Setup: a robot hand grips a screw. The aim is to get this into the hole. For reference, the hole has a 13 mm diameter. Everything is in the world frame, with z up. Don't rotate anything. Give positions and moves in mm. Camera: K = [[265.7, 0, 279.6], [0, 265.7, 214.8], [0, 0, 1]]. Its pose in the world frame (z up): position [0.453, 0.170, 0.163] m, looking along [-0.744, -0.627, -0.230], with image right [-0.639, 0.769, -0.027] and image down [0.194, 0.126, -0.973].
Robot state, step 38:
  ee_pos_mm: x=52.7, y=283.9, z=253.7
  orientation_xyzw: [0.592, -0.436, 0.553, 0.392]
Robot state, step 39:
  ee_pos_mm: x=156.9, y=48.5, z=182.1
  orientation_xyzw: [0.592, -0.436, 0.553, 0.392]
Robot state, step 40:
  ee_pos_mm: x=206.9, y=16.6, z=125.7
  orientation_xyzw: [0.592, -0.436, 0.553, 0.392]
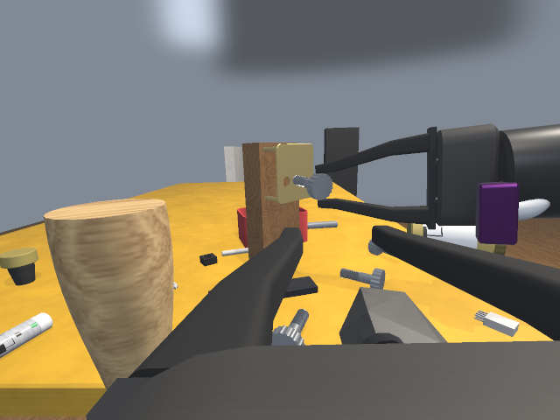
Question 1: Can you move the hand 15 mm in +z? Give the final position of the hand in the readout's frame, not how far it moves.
x=206.9, y=16.6, z=140.7
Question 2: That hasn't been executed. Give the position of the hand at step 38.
x=52.7, y=283.9, z=253.7
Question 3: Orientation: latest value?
[0.592, -0.436, 0.553, 0.392]
